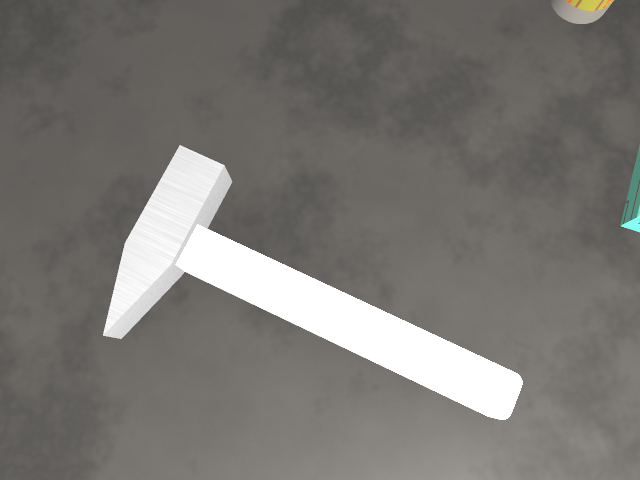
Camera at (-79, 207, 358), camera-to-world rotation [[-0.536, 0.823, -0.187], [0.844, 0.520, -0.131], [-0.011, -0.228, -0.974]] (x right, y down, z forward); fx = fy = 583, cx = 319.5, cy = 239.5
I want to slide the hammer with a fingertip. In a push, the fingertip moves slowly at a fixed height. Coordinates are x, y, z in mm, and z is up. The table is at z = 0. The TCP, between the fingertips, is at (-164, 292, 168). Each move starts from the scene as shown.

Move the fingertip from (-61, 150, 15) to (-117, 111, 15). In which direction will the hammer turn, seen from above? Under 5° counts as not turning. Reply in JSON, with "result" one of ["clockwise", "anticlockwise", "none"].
{"result": "anticlockwise"}

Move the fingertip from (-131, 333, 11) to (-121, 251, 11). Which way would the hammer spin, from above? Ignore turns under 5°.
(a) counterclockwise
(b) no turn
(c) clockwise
b
